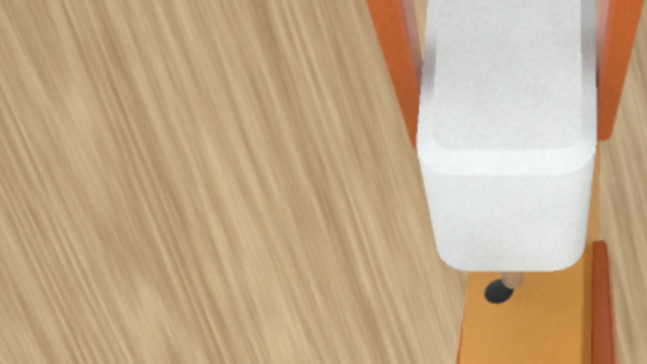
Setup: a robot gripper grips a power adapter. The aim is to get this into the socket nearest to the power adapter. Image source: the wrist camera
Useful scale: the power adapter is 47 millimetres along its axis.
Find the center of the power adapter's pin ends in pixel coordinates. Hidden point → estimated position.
(514, 239)
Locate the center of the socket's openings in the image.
(501, 254)
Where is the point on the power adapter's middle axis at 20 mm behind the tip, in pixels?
(512, 175)
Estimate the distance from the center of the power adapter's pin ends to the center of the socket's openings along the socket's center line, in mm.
4
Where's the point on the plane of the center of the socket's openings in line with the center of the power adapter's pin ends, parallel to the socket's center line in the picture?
(518, 251)
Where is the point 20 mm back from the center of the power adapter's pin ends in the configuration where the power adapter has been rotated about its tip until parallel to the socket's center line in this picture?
(488, 166)
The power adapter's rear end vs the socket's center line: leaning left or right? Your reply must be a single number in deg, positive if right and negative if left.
10
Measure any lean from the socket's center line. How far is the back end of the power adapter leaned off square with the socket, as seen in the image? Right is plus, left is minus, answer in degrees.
10°
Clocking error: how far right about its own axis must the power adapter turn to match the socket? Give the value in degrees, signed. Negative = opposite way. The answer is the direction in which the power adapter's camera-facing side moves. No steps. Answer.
-1
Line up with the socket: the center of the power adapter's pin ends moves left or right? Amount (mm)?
3 mm left
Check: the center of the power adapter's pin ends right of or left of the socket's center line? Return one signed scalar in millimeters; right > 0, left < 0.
3
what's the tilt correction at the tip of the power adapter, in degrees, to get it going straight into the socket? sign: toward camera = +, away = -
+11°
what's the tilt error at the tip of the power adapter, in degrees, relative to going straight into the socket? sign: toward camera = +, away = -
-11°
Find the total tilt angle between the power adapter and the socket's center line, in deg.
14
